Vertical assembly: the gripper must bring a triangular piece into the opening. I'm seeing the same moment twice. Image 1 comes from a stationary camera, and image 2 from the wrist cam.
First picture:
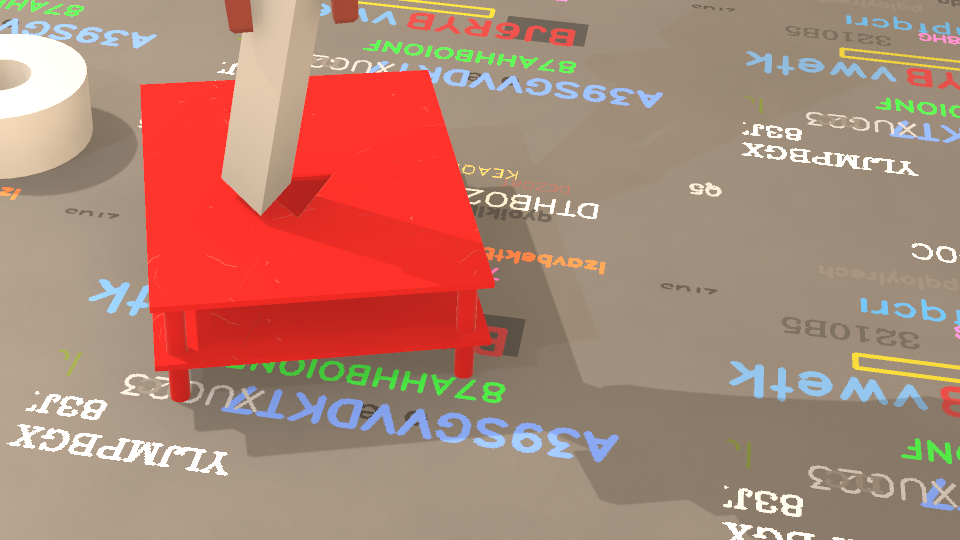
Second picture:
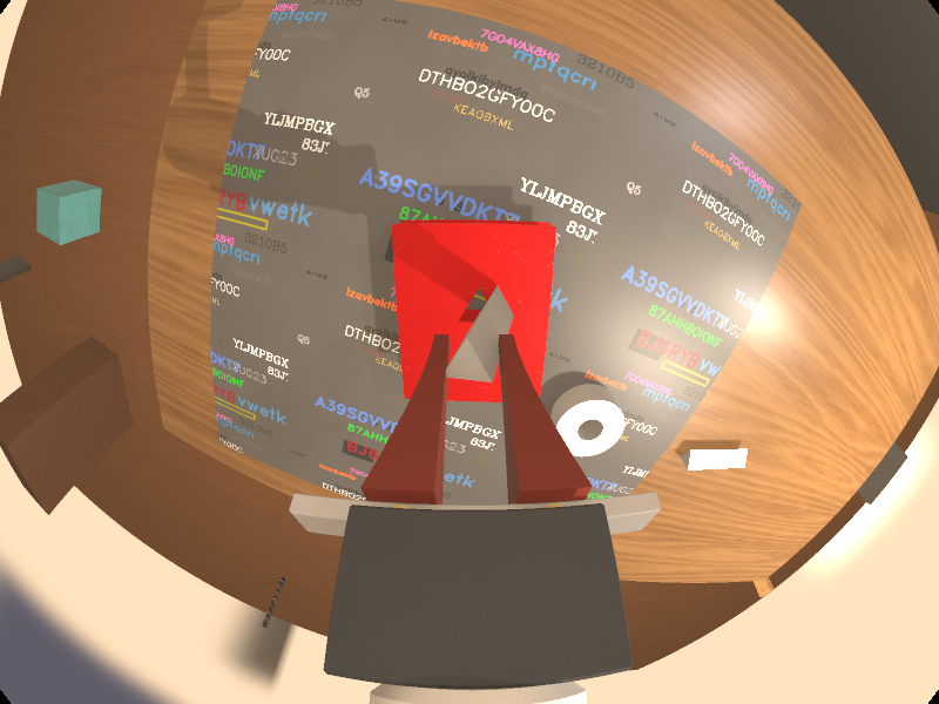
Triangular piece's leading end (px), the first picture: (257, 192)
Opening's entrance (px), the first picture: (293, 188)
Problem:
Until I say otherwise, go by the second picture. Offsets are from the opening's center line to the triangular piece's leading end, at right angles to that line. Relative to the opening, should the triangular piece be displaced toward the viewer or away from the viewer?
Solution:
Away from the viewer
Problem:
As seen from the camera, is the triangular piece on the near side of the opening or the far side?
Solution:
near
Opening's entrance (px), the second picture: (478, 310)
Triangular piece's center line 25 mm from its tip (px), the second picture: (489, 320)
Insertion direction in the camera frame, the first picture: [-0.04, 0.81, 0.59]
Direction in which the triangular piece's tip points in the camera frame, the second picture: [0.21, -0.41, 0.89]
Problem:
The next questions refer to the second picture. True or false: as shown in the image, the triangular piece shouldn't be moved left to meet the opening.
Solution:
False
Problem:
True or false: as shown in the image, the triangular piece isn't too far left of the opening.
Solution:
True
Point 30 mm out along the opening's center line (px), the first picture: (290, 88)
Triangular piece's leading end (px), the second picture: (496, 304)
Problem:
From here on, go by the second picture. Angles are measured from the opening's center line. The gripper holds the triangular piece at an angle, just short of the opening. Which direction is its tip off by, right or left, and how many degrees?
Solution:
Right, 9.2 degrees
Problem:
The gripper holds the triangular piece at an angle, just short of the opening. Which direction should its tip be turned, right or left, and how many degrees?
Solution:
Left, 9.2 degrees
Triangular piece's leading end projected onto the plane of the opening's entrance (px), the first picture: (257, 201)
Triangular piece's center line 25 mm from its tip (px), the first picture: (270, 109)
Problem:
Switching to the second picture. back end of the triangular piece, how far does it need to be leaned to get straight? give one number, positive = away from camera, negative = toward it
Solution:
+2.0°
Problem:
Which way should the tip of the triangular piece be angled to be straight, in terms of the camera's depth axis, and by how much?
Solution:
Toward the camera, 2.0°
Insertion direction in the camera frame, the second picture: [0.05, -0.45, 0.89]
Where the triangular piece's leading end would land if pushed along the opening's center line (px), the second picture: (496, 302)
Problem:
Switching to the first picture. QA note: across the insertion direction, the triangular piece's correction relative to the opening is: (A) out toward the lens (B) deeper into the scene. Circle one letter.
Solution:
B
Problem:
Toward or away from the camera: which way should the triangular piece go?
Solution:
Away from the camera
